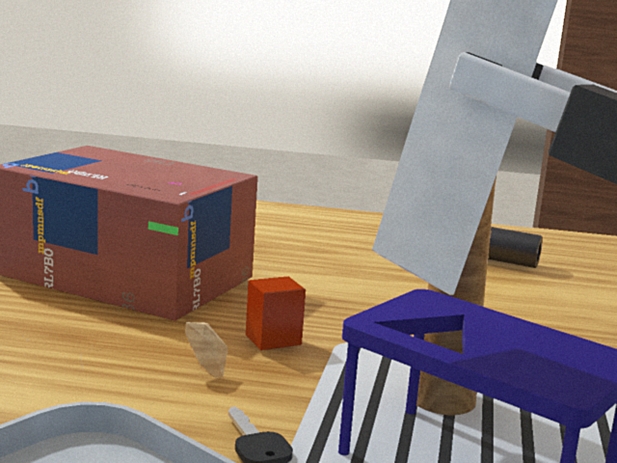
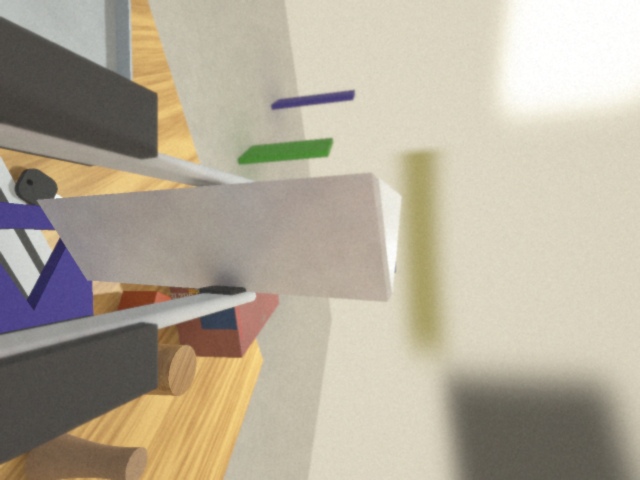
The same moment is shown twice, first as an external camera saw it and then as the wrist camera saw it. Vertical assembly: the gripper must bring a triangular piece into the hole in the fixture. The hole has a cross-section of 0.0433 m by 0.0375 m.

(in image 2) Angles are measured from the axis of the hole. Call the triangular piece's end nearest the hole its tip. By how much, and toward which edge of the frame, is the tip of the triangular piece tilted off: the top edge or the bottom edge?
2° toward the top edge
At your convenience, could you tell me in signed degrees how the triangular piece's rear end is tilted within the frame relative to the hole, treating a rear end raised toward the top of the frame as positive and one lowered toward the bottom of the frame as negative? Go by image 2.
-2°
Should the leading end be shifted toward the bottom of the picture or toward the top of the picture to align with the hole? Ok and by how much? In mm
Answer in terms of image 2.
Down, 10.6 mm
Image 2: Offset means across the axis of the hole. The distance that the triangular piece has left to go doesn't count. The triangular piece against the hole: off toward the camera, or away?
away
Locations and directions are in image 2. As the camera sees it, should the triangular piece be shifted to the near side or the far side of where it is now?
the near side
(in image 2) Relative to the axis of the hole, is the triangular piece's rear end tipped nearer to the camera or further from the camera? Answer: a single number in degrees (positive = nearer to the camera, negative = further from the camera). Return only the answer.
+12
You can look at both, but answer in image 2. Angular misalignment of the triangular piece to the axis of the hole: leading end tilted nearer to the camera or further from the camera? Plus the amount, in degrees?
Further, 12 degrees
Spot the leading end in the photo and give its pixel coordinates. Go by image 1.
[425, 269]
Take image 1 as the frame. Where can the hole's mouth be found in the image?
[433, 329]
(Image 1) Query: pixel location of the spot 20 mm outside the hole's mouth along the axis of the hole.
[439, 283]
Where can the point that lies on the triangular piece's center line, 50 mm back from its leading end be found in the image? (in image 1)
[466, 149]
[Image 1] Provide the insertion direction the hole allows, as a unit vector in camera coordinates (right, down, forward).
[-0.07, 0.96, 0.28]
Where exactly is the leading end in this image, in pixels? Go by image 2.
[85, 230]
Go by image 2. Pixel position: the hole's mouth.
[32, 255]
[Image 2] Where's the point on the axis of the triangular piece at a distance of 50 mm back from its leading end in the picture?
[170, 228]
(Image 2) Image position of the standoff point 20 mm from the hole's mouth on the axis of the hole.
[69, 254]
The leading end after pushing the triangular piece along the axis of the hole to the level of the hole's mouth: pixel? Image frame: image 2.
[33, 232]
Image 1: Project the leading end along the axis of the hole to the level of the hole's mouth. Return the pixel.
[418, 336]
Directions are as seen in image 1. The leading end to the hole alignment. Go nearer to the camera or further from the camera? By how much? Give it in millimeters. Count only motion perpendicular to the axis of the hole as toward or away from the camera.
Further, 8.9 mm
